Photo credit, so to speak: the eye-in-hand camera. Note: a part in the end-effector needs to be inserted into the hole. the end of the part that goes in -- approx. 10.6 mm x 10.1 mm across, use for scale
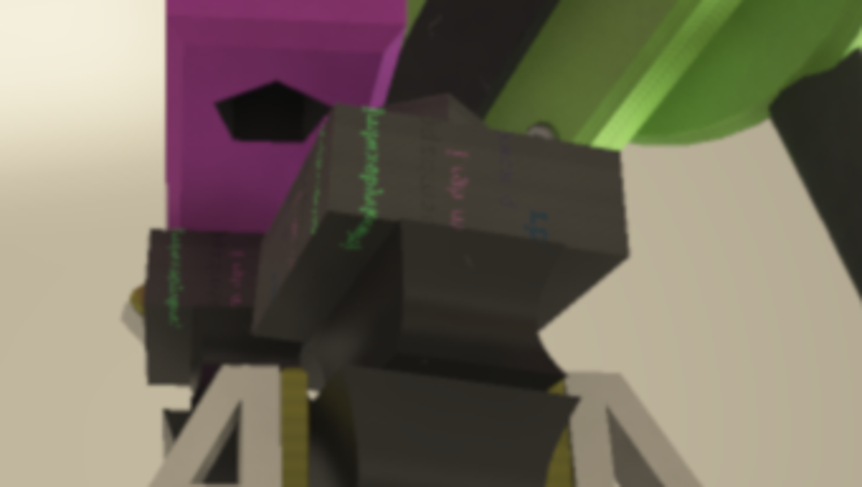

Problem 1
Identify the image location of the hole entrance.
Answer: [271, 115]
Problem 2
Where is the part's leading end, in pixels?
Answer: [425, 126]
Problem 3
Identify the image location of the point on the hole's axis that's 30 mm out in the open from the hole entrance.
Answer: [266, 426]
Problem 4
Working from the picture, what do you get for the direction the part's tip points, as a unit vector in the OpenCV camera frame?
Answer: [0.07, -0.95, 0.29]
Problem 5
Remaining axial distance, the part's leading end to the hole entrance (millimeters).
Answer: 3.1 mm
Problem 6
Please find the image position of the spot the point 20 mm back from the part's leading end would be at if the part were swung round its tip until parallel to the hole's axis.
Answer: [431, 338]
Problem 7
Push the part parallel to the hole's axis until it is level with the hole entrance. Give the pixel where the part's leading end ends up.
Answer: [425, 95]
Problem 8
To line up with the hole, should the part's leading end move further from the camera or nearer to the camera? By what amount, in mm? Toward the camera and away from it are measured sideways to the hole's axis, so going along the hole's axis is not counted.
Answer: 2.2 mm further
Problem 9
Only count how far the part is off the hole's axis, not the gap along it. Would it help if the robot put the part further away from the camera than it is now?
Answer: Yes
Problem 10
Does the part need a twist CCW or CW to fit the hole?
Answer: It needs a 9° twist CCW.
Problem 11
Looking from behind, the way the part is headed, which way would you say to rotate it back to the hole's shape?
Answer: Counterclockwise.
